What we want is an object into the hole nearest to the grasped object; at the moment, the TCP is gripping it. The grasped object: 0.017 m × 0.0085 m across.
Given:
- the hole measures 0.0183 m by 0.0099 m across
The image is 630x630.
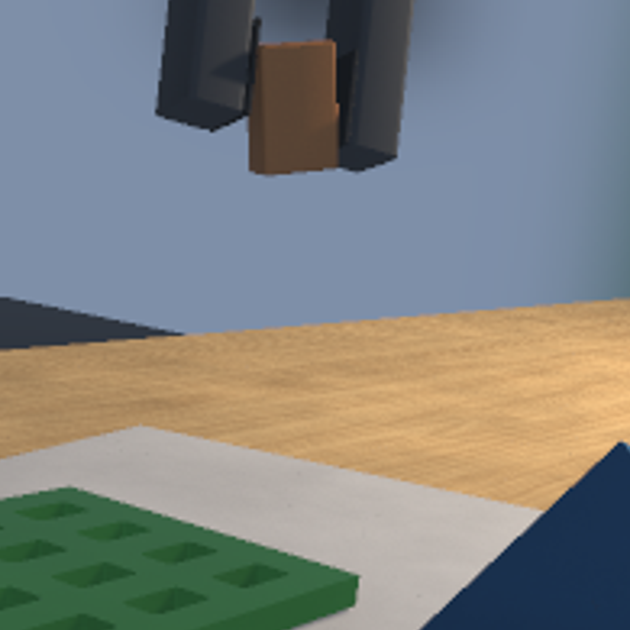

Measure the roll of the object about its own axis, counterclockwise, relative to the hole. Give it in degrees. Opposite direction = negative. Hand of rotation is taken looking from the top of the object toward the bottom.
-26.7
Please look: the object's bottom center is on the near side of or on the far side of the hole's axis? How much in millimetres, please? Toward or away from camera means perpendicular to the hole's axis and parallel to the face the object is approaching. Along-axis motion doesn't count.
Unclear from this view: probably between 3.0 mm to the near side and 7.0 mm to the far side. I'd look again from closer, or from another side.
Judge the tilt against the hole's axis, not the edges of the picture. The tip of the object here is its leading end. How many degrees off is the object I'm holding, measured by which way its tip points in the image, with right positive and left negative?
8.1°
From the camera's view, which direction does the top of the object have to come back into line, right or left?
Right
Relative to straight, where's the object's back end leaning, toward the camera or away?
It's leaning toward the camera.
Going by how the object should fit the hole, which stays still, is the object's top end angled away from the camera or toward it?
The top end is angled 5.7 degrees toward the camera.
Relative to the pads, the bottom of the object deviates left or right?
right
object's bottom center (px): (293, 170)
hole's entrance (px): (250, 575)
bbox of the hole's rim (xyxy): [208, 562, 292, 588]
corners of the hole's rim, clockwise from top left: (208, 577), (257, 562), (292, 573), (243, 588)
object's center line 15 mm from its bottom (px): (291, 95)
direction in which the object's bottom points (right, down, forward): [0.04, 0.93, 0.36]
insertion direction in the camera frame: [-0.10, 0.96, 0.27]
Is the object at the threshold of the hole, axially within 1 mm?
no
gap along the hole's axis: 88.1 mm
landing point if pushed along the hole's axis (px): (250, 576)
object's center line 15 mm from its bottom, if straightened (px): (302, 95)
